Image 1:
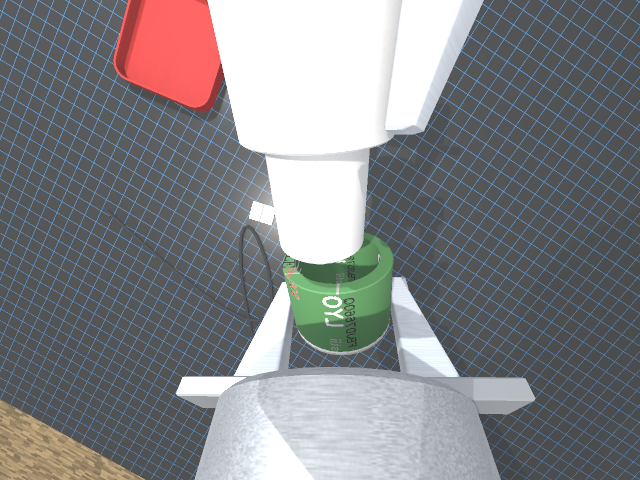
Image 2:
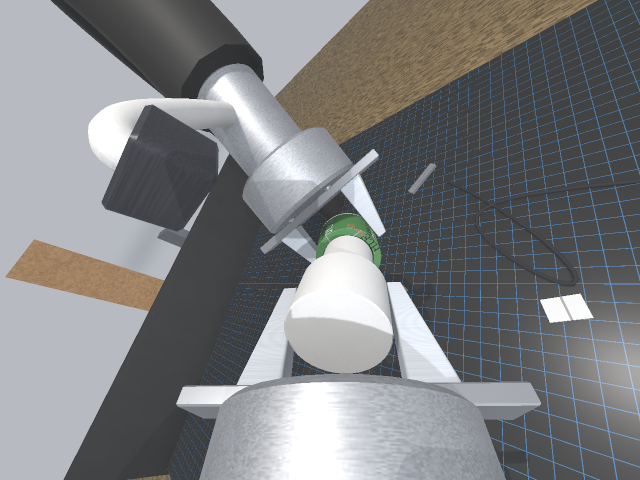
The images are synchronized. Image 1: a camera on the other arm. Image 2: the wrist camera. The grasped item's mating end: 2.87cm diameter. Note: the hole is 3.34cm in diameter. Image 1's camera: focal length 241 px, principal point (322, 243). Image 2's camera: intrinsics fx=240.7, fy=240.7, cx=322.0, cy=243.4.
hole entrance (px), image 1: (336, 255)
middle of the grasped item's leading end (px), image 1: (321, 241)
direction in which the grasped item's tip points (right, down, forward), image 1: [0.04, 0.82, 0.57]
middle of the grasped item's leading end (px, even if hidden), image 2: (348, 256)
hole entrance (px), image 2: (348, 258)
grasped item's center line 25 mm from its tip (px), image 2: (344, 278)
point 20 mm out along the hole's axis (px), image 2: (349, 275)
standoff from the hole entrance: 9.9 mm
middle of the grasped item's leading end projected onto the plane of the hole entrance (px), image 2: (347, 249)
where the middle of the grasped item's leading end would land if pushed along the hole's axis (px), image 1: (324, 264)
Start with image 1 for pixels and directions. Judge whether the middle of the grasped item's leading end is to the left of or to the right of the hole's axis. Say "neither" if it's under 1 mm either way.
left
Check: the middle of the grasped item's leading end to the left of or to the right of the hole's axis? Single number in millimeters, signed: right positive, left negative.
-4.9
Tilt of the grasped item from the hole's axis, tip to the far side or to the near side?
far side
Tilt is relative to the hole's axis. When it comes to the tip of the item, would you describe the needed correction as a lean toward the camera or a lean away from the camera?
Toward
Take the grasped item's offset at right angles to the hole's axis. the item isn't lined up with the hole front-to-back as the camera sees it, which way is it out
forward, toward the camera
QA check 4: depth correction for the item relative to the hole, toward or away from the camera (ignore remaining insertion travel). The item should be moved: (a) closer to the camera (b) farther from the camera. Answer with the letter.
b
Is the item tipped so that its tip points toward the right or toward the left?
Its tip points toward the left.
